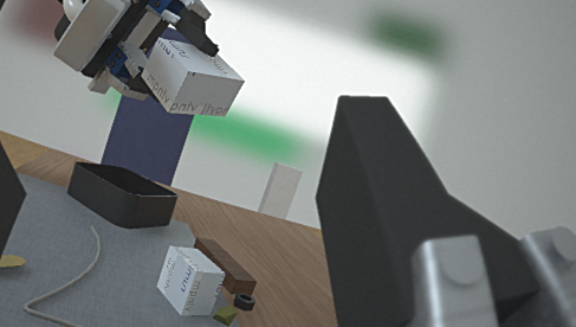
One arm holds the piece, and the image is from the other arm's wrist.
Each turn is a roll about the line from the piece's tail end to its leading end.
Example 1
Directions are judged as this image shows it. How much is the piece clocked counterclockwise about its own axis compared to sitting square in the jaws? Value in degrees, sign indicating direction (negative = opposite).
+16.1
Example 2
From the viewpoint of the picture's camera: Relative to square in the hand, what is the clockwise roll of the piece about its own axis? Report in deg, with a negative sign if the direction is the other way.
-16.1
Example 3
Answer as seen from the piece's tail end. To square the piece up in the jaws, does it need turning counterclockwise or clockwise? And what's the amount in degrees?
counterclockwise, 16.1°
